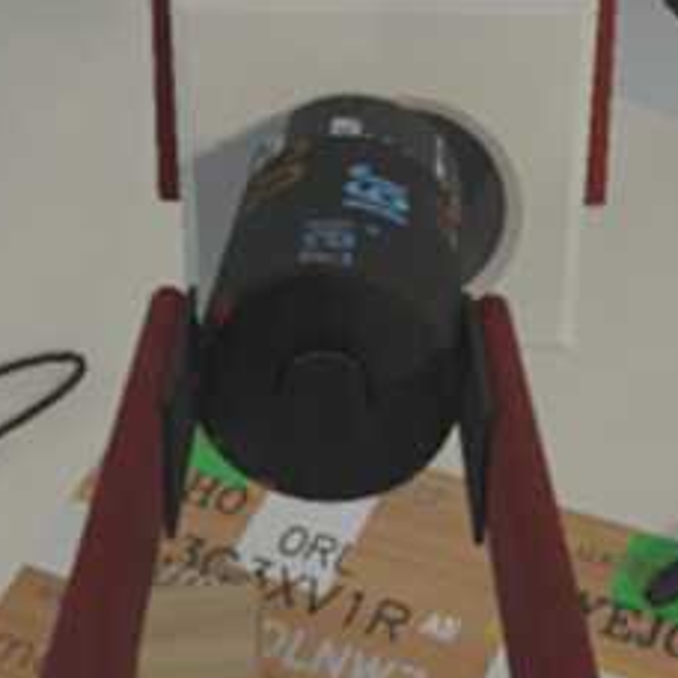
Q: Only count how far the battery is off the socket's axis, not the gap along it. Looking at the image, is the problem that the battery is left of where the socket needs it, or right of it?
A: It's left of it.
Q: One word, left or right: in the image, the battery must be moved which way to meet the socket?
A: right
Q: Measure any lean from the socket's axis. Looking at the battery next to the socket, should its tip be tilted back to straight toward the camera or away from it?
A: Its tip should be tilted back away from the camera.
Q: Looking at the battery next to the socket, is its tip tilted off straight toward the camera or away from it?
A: Its tip is tilted off toward the camera.
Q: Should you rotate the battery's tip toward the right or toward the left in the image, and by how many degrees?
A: Toward the left, 2°
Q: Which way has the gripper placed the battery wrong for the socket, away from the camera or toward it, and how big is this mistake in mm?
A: Toward the camera, 3 mm.
